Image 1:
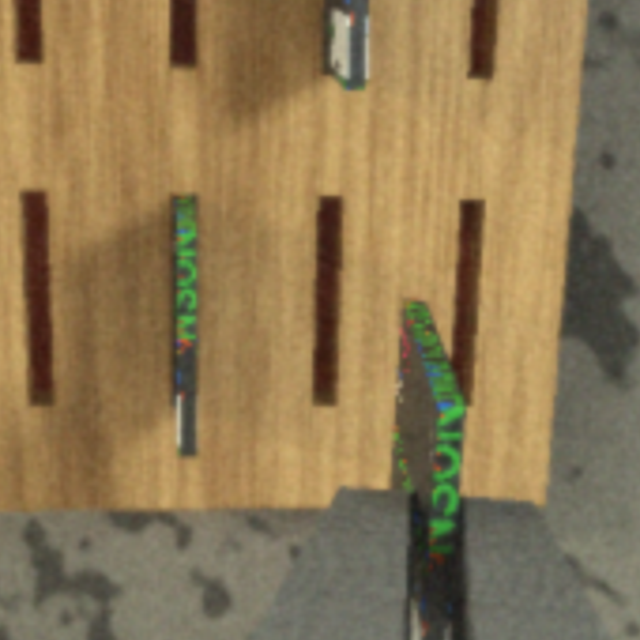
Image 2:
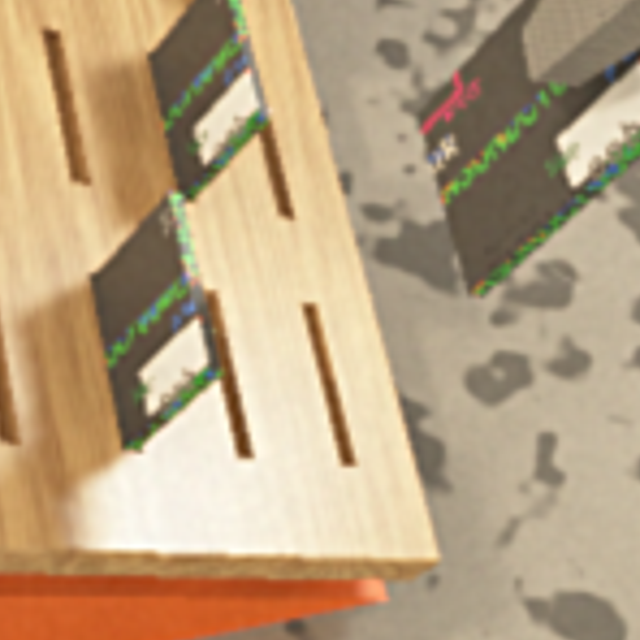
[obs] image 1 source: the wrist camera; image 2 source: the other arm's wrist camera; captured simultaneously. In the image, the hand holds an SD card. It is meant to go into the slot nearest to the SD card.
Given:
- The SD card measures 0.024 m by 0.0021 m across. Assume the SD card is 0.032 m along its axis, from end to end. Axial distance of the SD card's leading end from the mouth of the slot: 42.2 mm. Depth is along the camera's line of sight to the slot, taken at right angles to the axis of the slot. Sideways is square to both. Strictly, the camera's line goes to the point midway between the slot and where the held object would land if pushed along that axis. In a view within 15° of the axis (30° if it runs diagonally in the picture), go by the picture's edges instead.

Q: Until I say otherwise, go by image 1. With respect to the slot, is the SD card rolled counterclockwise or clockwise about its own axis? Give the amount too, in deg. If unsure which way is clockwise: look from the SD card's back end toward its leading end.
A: clockwise, 1°
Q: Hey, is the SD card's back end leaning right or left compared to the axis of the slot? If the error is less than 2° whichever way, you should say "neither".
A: left
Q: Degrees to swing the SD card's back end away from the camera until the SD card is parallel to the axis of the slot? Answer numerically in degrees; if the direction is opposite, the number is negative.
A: 2
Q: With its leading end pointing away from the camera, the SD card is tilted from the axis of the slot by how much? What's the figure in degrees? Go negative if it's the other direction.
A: 2
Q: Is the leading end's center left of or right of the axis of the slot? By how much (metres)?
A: right, 0.0021 m
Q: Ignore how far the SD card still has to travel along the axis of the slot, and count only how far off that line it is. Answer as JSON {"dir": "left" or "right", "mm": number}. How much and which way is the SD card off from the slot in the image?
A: {"dir": "right", "mm": 2.1}
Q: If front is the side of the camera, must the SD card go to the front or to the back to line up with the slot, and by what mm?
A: To the front, 2.1 mm.
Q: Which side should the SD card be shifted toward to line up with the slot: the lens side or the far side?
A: the lens side
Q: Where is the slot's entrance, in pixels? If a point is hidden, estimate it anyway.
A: (327, 304)
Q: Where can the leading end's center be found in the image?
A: (405, 428)
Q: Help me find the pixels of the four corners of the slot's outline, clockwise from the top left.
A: (317, 196), (344, 196), (337, 407), (311, 407)
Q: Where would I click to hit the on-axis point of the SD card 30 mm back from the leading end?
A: (437, 554)
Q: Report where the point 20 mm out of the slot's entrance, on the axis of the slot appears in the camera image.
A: (347, 351)
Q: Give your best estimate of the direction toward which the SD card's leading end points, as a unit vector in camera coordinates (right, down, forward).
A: [-0.08, -0.35, 0.93]
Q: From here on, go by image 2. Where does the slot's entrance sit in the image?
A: (226, 372)
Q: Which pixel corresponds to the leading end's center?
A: (448, 204)
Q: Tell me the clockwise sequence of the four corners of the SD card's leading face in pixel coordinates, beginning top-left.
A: (415, 115), (430, 117), (482, 298), (466, 296)
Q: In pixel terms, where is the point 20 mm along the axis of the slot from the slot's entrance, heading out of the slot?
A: (314, 294)
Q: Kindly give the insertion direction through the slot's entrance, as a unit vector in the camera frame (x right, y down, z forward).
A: [-0.54, 0.44, 0.72]
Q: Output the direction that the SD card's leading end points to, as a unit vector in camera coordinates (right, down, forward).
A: [-0.48, 0.45, 0.76]
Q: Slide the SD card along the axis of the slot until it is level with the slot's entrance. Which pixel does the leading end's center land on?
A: (246, 381)
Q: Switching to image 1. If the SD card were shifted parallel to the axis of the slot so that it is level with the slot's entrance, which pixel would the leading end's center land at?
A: (351, 313)
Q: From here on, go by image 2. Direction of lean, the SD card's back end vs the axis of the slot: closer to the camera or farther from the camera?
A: closer
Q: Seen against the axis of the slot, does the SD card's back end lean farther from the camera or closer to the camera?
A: closer
